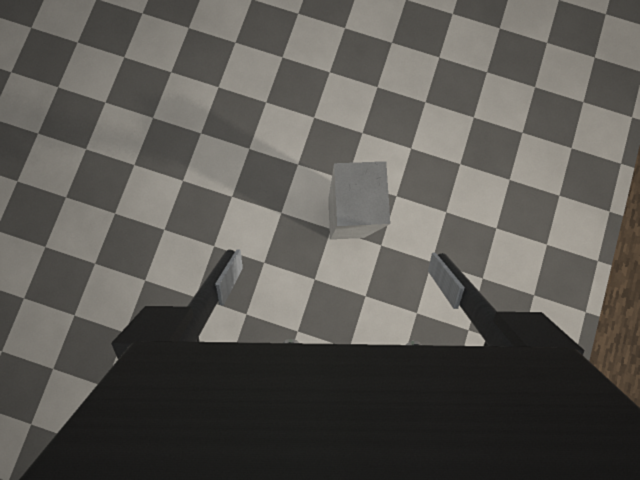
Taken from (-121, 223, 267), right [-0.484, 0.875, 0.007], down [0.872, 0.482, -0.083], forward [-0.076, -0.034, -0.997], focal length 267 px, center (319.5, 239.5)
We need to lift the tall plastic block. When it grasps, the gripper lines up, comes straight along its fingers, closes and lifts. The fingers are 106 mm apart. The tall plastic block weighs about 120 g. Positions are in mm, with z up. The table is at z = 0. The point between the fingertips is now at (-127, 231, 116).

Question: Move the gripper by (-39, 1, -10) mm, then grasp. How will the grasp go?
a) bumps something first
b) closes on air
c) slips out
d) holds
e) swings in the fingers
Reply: b
